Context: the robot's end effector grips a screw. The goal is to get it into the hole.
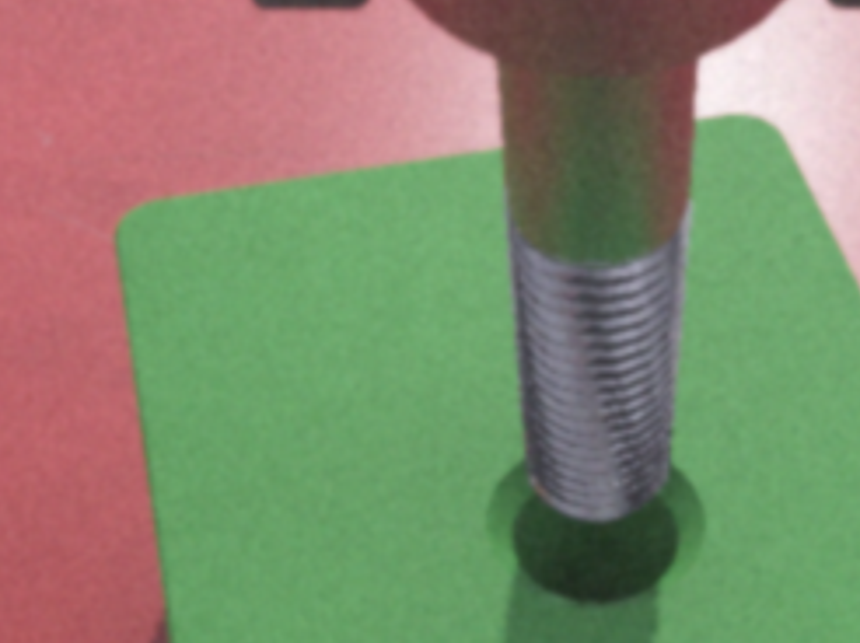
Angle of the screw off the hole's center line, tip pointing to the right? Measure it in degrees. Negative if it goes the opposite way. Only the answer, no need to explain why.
1
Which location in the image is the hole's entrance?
(595, 520)
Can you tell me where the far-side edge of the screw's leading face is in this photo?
(599, 395)
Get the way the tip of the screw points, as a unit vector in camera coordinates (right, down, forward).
[0.00, 0.45, 0.90]
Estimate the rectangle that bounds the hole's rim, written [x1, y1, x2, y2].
[511, 456, 680, 587]
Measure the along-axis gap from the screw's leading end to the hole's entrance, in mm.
3
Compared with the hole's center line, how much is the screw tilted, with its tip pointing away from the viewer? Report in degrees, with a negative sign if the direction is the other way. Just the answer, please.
13
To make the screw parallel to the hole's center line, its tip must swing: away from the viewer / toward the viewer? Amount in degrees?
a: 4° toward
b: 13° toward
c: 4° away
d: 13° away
b
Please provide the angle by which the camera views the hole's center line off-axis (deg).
39
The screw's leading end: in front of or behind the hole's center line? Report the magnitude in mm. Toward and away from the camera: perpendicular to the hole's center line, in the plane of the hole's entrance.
4 mm behind
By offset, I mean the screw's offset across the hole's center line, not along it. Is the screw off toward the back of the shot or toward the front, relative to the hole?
Toward the back
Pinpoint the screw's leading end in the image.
(597, 457)
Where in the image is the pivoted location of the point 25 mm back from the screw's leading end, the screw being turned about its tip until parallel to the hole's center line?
(604, 221)
